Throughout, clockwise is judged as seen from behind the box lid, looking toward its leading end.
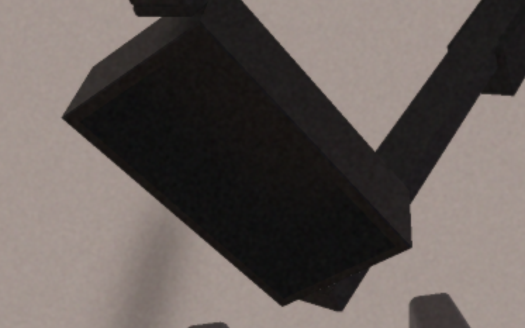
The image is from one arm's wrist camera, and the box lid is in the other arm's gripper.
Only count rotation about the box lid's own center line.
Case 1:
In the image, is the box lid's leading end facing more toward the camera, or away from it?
Toward

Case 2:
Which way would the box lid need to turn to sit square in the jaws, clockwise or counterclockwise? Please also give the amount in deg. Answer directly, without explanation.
Counterclockwise, 18 degrees
